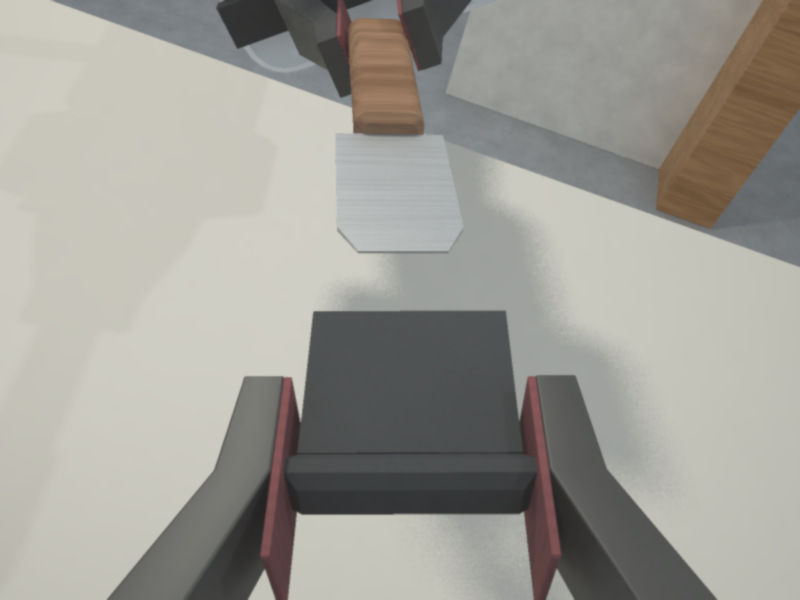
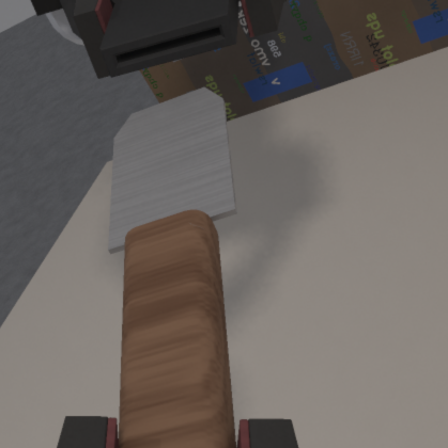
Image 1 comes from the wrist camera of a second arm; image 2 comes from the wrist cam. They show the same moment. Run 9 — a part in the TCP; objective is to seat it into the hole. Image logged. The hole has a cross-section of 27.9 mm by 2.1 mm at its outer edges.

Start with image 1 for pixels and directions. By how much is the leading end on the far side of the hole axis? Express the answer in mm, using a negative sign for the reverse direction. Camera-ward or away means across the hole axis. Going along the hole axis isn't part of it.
3.6
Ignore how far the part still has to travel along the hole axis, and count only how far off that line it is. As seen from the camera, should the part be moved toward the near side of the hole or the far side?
near
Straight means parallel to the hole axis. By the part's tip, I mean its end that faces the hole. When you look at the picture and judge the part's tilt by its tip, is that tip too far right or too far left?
The tip is too far right.
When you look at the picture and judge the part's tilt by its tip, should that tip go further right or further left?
The tip should go further left.
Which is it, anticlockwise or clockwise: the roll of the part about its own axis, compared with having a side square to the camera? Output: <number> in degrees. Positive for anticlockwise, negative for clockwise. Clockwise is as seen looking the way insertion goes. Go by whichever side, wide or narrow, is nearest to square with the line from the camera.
8.9
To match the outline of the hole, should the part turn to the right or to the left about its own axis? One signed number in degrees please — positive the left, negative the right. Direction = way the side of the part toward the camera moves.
4.2
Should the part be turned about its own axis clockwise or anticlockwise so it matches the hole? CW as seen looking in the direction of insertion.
Clockwise
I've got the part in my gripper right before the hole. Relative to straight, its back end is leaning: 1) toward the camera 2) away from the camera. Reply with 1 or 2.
2
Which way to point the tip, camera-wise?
Away from the camera.
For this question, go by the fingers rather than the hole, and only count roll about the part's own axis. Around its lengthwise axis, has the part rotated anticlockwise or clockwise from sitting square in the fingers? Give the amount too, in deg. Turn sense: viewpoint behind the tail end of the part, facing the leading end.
Anticlockwise, 22.2°
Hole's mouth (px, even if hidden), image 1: [409, 324]
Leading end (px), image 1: [403, 252]
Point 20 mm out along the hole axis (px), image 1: [409, 248]
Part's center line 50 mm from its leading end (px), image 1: [388, 130]
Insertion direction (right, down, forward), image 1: [0.00, 0.74, -0.67]
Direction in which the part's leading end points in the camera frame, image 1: [0.08, 0.67, -0.74]
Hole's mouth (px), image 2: [167, 46]
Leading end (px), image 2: [167, 101]
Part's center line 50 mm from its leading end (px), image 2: [171, 242]
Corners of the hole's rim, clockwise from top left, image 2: [114, 57], [218, 28], [221, 36], [117, 64]
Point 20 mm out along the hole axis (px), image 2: [159, 84]
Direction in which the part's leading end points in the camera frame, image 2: [-0.01, -0.74, 0.68]
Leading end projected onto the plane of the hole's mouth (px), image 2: [175, 58]
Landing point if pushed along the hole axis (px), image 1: [403, 337]
